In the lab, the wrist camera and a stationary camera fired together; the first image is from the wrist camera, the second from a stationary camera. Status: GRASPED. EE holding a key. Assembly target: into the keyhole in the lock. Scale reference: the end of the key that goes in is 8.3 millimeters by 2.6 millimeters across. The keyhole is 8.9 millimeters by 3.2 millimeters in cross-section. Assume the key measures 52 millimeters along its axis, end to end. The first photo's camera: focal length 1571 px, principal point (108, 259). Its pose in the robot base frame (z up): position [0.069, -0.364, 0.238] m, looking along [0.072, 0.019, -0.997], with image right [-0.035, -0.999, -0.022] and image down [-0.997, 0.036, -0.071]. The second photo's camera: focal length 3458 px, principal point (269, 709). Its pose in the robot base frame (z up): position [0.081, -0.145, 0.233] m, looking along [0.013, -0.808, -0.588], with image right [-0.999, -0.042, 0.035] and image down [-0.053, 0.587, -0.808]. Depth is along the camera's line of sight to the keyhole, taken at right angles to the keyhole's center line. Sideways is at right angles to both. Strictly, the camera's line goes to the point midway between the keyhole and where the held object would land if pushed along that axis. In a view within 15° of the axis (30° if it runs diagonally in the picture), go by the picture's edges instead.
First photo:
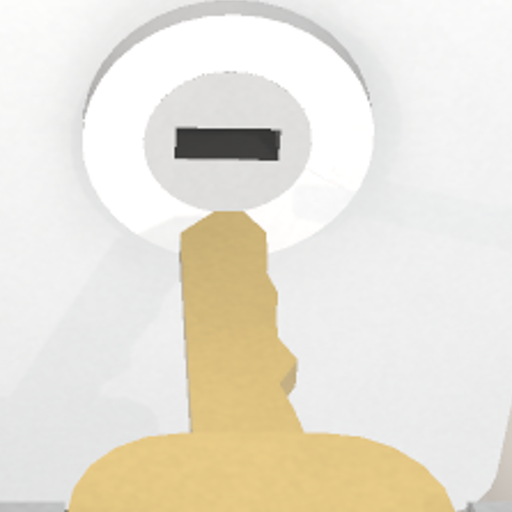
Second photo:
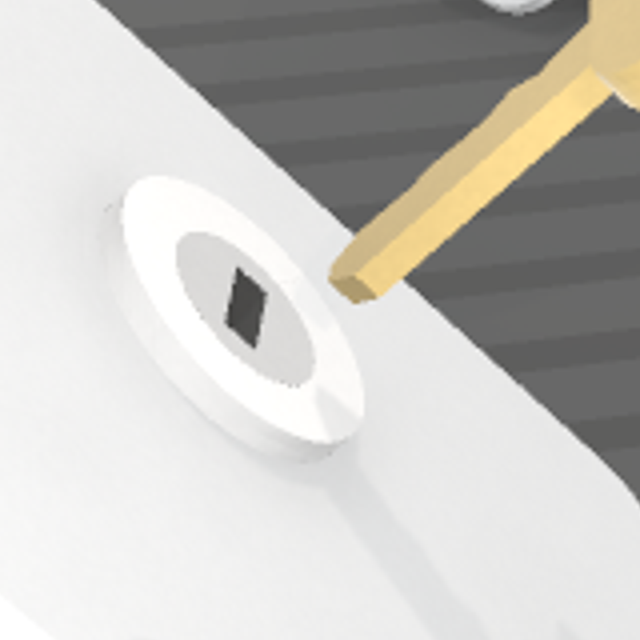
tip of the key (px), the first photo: (228, 223)
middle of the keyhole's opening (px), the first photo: (227, 144)
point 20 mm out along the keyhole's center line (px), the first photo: (235, 290)
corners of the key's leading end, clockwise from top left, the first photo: (214, 211), (244, 211), (242, 236), (212, 236)
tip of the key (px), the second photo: (341, 285)
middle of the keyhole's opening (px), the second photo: (245, 308)
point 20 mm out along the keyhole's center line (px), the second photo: (435, 140)
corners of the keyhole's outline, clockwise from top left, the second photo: (236, 265), (267, 292), (255, 351), (224, 323)
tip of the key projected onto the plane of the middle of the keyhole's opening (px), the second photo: (280, 338)
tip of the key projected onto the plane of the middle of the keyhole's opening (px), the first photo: (226, 178)

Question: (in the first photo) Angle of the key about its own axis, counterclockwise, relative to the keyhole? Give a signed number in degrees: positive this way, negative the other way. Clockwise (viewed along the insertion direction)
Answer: 0.0

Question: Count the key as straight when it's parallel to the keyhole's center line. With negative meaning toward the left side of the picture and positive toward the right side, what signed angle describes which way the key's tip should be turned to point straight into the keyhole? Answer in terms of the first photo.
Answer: +1.6°

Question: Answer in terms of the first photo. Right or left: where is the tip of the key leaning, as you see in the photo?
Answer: left

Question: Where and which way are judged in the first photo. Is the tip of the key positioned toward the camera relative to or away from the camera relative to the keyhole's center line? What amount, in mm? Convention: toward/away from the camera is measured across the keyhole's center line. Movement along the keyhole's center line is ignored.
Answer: away, 3.6 mm

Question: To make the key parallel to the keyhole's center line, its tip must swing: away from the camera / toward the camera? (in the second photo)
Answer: away
